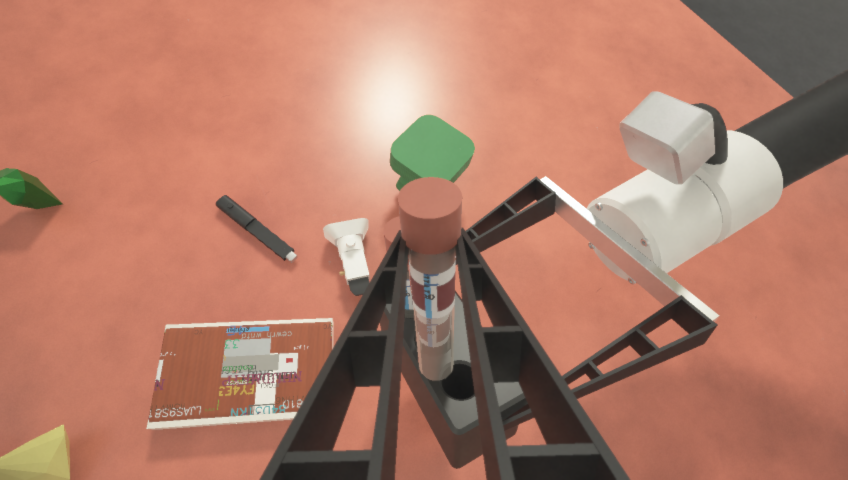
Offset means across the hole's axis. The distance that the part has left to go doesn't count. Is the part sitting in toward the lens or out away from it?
out
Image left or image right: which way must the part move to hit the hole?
Image right
